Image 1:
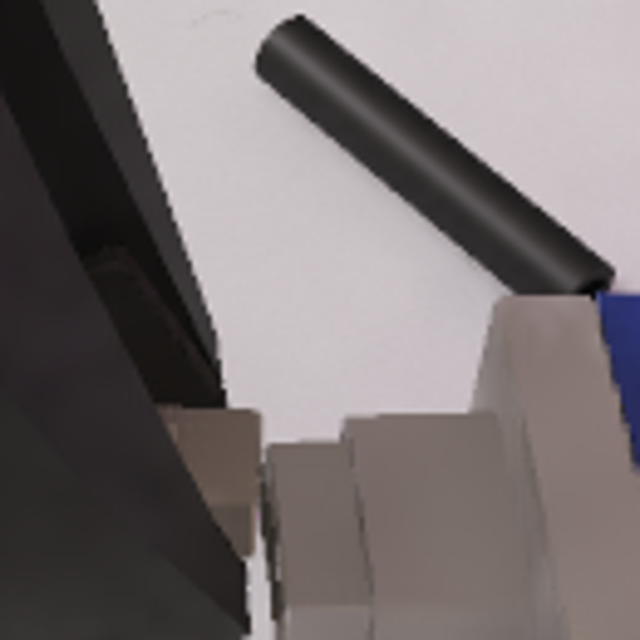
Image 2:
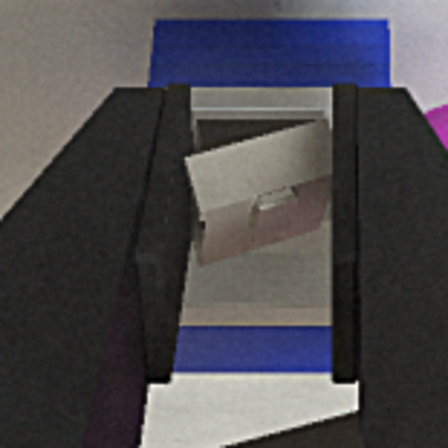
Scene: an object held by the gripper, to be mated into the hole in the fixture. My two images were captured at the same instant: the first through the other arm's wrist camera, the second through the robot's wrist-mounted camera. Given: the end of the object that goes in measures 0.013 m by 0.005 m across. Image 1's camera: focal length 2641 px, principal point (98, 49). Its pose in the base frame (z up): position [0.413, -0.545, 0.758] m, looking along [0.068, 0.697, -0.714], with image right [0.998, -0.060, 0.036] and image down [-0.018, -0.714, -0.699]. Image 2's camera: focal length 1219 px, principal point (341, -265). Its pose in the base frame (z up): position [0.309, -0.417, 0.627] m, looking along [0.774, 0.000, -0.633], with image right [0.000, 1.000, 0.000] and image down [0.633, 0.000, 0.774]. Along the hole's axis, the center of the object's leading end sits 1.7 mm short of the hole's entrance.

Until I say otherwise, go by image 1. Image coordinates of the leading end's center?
(259, 482)
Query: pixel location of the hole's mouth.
(270, 552)
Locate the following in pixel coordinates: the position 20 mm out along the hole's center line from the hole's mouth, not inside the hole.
(24, 559)
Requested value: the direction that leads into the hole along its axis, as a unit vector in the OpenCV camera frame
[1.00, -0.02, 0.07]
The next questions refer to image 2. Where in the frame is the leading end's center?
(252, 225)
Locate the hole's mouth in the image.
(255, 142)
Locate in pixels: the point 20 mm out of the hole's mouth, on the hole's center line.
(243, 65)
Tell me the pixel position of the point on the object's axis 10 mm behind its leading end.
(261, 183)
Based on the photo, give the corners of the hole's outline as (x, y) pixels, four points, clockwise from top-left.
(196, 119), (315, 119), (315, 167), (192, 167)
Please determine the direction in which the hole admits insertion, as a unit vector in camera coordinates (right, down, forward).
[0.00, 0.63, 0.77]
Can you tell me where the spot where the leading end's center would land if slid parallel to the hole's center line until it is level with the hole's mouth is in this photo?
(253, 230)
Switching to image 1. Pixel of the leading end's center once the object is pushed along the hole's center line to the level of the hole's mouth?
(280, 482)
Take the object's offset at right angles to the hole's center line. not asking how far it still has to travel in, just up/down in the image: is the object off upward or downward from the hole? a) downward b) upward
b
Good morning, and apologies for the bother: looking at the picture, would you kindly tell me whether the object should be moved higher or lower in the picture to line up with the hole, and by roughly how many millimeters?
Lower, by 5 mm
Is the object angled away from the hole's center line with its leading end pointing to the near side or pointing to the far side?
near side
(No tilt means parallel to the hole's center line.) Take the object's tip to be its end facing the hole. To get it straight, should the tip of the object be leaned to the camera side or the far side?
Lean it 8.8° to the far side.
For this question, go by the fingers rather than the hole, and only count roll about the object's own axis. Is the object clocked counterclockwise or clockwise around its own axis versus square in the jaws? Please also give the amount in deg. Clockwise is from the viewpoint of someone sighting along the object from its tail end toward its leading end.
counterclockwise, 20.2 degrees
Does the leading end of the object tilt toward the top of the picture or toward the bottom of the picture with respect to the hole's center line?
down
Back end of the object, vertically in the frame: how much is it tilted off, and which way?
3.9°, up
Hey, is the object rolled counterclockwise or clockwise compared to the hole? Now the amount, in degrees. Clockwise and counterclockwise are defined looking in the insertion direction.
counterclockwise, 19.9 degrees
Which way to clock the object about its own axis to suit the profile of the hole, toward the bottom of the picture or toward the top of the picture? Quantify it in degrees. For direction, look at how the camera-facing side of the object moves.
down, 19.9 degrees
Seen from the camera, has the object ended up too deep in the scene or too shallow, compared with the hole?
Too shallow
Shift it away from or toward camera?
Away
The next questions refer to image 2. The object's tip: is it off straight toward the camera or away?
Toward, by 3.3°.
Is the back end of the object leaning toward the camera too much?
No
